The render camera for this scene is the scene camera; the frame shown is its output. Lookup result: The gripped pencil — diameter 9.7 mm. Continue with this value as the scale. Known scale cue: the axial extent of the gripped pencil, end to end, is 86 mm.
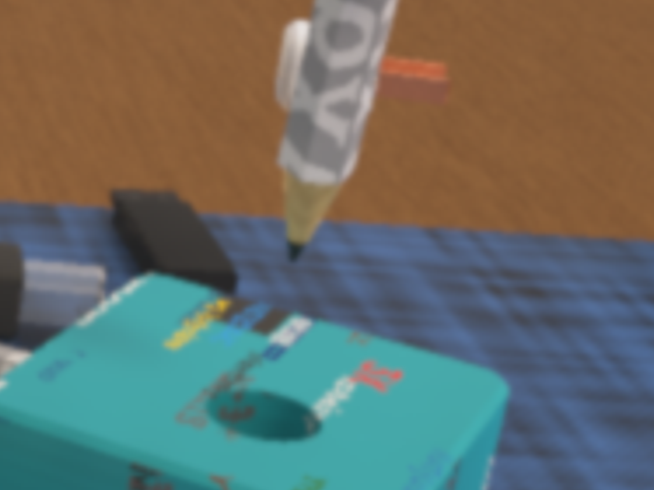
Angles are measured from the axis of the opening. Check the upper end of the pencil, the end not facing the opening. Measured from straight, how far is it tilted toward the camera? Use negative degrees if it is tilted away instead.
11°
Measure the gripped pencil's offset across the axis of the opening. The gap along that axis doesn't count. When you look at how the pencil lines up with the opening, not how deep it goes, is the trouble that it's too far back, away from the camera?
Yes
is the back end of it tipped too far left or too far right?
right
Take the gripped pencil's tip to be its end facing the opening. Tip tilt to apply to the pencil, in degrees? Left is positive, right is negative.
-2°
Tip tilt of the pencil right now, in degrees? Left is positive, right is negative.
+2°
